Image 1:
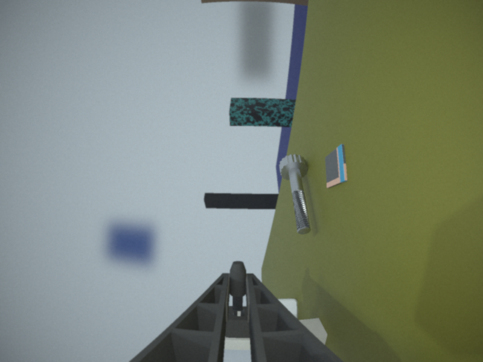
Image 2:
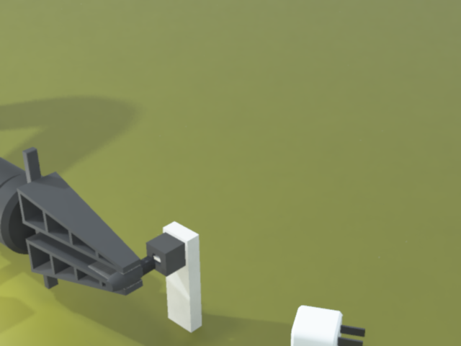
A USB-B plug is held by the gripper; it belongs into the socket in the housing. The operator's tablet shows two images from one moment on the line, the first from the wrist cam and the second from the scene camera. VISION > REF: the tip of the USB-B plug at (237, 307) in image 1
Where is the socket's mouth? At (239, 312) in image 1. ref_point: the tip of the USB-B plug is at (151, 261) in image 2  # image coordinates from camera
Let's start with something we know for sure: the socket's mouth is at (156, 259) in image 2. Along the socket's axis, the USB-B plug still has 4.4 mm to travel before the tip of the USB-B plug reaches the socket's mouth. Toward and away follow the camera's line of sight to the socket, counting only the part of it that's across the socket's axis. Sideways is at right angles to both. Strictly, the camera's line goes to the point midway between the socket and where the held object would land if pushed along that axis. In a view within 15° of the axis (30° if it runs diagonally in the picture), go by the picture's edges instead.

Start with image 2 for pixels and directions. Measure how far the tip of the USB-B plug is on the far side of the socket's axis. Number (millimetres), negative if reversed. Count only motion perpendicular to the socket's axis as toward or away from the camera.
-0.9

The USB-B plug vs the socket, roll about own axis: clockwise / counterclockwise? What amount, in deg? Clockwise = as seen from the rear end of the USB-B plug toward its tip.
Unclear from this view: probably between 18 deg clockwise and 11 deg counterclockwise. I'd look again from closer, or from another side.

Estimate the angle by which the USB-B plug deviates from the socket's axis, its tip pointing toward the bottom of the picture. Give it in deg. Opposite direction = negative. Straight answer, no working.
-1

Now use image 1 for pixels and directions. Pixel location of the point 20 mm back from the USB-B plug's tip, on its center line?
(237, 284)

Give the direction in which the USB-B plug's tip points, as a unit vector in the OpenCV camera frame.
[-0.01, 1.00, -0.03]

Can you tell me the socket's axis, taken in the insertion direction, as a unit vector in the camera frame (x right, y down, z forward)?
[-0.01, 1.00, 0.00]

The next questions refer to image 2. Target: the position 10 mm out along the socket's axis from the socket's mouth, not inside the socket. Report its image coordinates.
(144, 266)

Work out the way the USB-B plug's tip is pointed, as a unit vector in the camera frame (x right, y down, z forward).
[0.67, -0.37, 0.64]

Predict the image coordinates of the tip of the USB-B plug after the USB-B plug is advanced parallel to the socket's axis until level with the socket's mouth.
(156, 258)

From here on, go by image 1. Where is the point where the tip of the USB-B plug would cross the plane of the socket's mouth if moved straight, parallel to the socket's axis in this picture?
(237, 312)
